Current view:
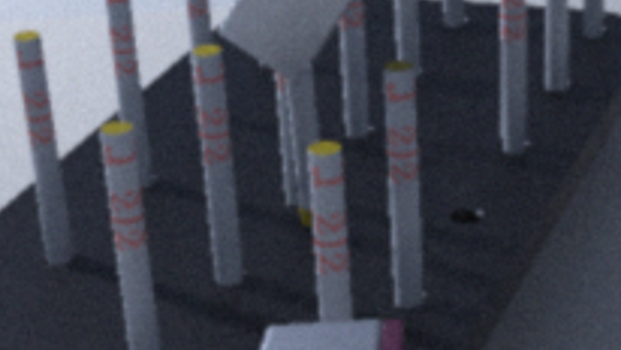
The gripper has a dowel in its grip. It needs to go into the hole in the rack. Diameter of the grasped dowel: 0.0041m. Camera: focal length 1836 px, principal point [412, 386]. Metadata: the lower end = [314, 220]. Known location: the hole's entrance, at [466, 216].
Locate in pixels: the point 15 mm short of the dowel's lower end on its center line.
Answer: [305, 137]

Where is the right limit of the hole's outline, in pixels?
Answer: [482, 215]

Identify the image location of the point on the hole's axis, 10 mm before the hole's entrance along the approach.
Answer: [464, 159]

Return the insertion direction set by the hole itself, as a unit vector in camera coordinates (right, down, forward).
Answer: [0.04, 0.86, 0.51]

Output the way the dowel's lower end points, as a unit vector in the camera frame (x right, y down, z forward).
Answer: [0.06, 0.80, 0.60]

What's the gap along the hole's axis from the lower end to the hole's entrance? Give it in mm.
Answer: 1.4 mm

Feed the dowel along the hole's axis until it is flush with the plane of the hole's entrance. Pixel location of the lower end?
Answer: [315, 228]

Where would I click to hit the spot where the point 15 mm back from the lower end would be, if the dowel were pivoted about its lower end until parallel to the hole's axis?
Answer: [308, 133]

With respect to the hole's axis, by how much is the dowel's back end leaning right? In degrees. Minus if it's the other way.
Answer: -1.5

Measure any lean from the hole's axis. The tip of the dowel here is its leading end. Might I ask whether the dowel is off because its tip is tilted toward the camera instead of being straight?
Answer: No

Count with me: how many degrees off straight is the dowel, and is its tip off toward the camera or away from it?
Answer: 6.3 degrees, away from the camera.
